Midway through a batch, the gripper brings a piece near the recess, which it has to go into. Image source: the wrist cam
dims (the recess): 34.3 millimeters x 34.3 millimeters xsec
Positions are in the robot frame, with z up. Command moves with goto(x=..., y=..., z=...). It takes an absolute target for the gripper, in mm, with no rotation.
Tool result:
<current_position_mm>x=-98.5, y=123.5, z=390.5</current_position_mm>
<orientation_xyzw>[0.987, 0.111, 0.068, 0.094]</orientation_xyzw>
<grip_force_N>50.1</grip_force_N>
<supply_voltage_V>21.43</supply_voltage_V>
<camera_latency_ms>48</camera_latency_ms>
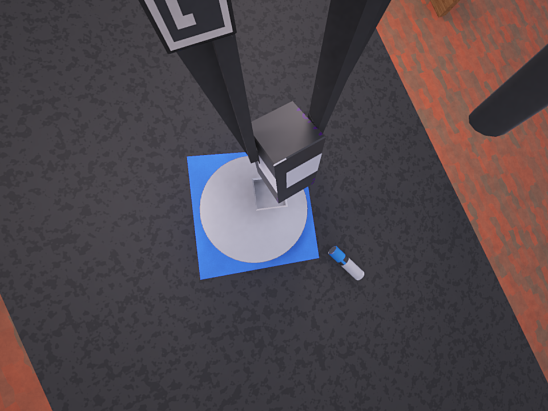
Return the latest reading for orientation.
[0.987, 0.111, 0.068, 0.094]
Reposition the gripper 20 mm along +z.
goto(x=-98.5, y=123.5, z=410.5)
